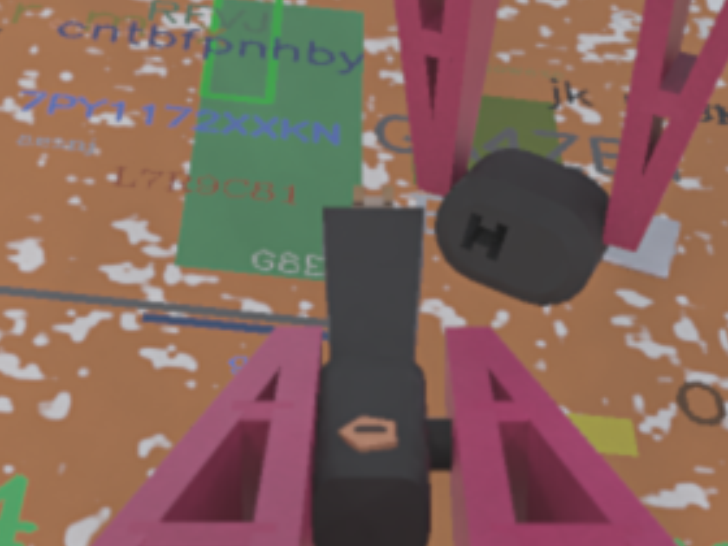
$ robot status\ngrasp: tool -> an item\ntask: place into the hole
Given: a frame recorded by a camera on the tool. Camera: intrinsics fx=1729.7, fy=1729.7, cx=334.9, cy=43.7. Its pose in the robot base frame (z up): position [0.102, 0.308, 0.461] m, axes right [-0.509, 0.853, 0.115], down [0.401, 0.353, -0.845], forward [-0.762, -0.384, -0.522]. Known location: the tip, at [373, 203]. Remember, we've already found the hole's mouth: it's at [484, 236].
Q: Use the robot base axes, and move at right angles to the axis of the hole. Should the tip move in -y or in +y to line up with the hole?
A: +y

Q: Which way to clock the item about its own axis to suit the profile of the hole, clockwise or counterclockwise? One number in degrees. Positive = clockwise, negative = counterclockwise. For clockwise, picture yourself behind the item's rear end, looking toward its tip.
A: 17

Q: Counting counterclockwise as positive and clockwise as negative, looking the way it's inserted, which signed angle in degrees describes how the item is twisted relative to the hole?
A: 17°

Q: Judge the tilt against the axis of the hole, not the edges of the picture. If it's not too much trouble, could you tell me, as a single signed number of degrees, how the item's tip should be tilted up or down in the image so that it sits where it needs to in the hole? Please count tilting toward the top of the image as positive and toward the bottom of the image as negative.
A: -4°

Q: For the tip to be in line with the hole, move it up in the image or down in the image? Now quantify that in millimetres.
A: Down, 6.8 mm

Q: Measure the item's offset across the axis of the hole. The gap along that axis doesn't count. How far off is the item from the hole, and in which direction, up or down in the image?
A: 6.8 mm up

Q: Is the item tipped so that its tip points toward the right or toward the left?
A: Its tip points toward the left.

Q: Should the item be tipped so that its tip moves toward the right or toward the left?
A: Its tip should move toward the right.

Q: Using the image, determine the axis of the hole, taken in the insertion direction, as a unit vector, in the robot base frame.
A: [-0.95, -0.14, -0.27]

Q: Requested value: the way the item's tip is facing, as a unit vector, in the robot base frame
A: [-0.86, -0.45, -0.26]

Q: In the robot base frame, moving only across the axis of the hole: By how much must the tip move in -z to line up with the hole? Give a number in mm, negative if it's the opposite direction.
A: 4.3

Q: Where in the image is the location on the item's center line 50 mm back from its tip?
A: [371, 424]

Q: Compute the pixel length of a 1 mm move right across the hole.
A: 8.4

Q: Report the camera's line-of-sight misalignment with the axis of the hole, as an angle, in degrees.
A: 23°

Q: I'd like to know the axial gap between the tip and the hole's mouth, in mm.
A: 12.5 mm

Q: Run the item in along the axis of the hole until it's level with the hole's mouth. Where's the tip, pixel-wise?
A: [406, 173]

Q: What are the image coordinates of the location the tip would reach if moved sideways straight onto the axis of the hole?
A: [455, 271]

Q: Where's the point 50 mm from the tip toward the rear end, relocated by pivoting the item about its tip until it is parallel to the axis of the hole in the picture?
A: [189, 375]
